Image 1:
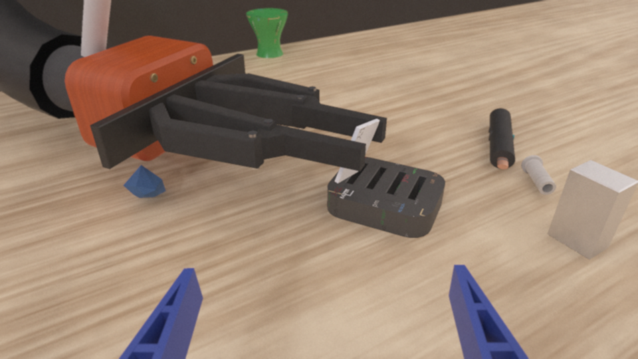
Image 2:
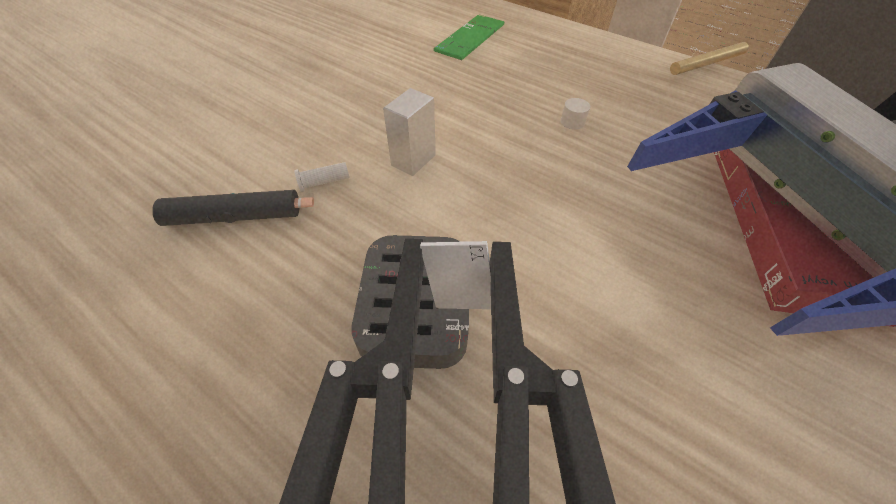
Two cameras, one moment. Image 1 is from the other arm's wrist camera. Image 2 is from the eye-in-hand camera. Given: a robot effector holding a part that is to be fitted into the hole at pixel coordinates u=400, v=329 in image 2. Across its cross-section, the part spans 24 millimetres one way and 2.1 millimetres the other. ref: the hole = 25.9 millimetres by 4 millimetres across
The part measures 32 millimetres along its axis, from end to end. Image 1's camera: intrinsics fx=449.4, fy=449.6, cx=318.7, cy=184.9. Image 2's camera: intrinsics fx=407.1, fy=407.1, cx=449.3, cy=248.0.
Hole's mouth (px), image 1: (357, 172)
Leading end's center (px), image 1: (346, 176)
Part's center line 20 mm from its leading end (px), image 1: (360, 144)
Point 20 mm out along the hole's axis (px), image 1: (358, 143)
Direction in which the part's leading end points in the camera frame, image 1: [-0.31, 0.82, 0.48]
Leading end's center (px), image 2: (465, 307)
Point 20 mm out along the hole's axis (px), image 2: (395, 305)
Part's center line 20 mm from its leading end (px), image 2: (458, 269)
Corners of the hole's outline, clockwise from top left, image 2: (370, 323), (431, 325), (430, 334), (368, 332)
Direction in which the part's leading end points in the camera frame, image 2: [0.17, 0.79, 0.59]
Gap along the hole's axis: 14 mm
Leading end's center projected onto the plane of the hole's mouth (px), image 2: (464, 323)
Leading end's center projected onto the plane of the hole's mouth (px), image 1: (346, 197)
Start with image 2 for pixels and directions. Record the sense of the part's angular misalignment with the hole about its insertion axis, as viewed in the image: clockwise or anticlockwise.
clockwise
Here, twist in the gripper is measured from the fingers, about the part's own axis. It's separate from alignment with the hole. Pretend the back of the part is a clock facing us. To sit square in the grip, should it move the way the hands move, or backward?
It should move backward, 9°.
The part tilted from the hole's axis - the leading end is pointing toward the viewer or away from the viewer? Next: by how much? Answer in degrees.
17 degrees toward
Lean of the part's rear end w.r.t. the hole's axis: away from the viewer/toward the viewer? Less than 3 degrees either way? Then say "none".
Away
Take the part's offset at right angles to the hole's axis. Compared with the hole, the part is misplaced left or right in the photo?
Right
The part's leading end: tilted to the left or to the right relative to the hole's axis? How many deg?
9 degrees right
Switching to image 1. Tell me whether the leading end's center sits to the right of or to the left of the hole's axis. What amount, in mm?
6 mm left
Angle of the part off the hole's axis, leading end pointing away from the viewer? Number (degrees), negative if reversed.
-5
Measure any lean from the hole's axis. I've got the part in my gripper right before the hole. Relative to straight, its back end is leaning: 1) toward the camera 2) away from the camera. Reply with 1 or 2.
2
